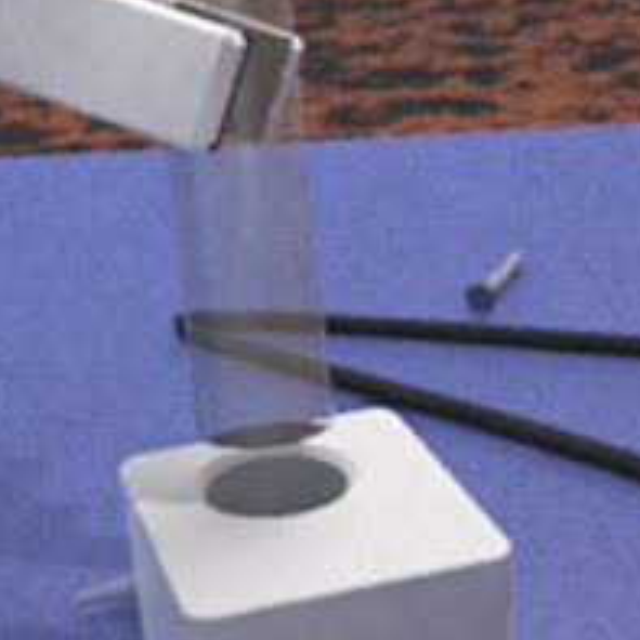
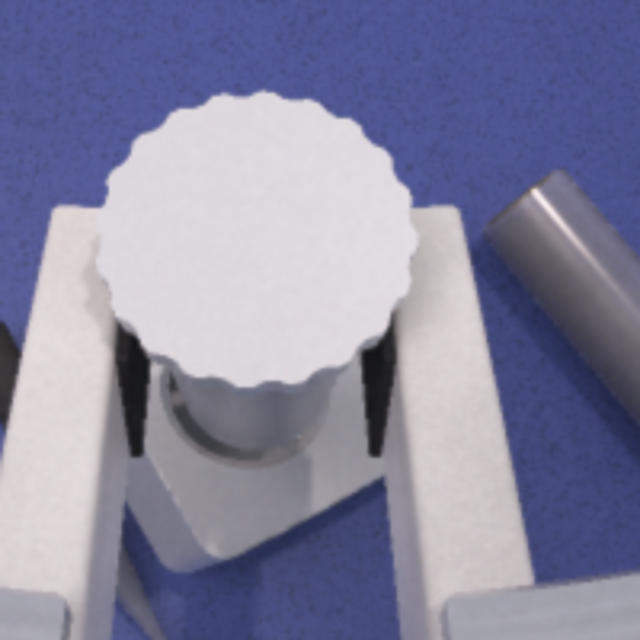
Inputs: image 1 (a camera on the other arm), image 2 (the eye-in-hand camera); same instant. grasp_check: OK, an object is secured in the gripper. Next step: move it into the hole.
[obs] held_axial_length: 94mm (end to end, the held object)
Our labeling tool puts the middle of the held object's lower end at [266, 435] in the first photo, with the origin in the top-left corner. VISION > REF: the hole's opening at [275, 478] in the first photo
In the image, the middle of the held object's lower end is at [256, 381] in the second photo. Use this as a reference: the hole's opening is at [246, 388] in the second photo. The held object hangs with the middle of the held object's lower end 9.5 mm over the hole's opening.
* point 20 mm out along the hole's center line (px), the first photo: [266, 387]
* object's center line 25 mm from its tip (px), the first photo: [252, 310]
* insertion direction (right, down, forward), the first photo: [0.13, 0.90, 0.42]
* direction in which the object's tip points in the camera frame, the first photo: [0.13, 0.98, 0.18]
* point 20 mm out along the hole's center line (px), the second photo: [272, 361]
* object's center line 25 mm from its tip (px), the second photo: [256, 356]
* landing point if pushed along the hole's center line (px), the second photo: [244, 393]
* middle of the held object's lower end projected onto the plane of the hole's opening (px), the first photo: [270, 477]
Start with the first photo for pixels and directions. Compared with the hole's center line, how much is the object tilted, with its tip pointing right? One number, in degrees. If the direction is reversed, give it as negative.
1
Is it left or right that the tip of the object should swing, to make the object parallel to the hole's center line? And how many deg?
1 deg left
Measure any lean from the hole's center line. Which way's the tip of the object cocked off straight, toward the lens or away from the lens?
Toward
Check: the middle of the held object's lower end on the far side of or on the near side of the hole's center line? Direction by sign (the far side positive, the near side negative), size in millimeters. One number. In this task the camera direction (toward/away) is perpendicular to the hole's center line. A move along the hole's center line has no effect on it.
0.7
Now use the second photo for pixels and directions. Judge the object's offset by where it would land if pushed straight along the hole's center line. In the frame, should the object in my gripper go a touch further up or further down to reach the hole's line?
up
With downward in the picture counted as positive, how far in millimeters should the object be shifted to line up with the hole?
-1.1 mm
